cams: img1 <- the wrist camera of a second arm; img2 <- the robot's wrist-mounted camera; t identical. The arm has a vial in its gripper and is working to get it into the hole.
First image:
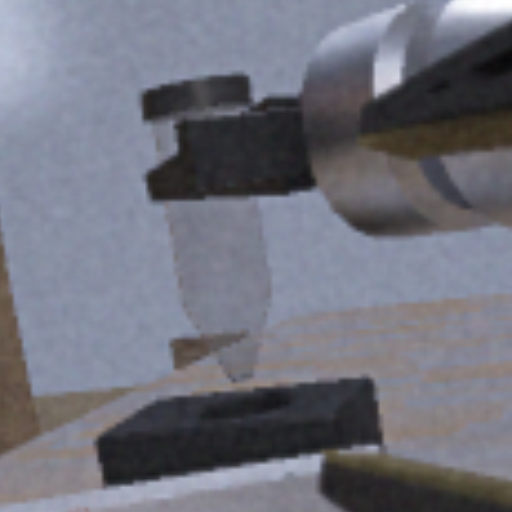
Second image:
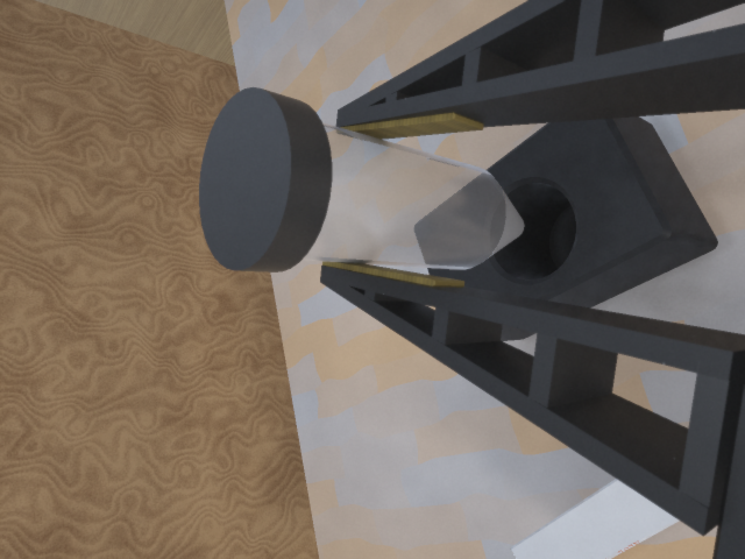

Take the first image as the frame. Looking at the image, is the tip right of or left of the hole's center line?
Right
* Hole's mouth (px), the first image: (243, 406)
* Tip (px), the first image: (241, 379)
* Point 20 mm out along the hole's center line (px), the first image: (232, 343)
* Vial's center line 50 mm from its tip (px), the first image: (214, 218)
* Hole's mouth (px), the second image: (527, 231)
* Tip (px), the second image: (514, 226)
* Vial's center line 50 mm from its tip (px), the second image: (396, 206)
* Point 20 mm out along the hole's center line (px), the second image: (489, 224)
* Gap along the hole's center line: 8.5 mm
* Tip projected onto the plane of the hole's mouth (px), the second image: (529, 229)
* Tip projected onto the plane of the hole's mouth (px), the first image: (246, 405)
